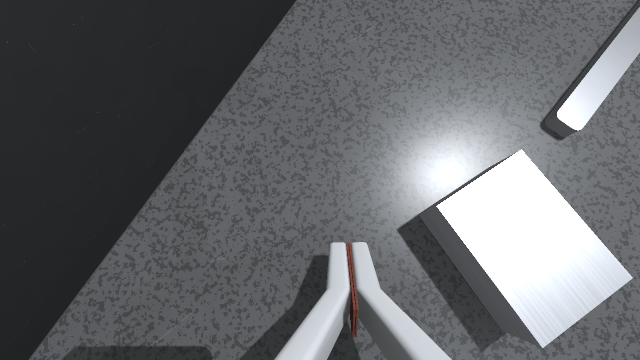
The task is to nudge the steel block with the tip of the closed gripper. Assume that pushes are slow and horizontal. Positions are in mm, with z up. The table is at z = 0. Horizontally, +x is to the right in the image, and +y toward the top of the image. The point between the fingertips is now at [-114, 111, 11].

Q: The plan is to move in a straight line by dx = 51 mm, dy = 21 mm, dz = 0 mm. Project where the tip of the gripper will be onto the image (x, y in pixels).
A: [452, 210]

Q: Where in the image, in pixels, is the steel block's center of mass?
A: [511, 242]

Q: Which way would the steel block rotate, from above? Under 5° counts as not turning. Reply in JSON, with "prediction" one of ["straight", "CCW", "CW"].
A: {"prediction": "CW"}
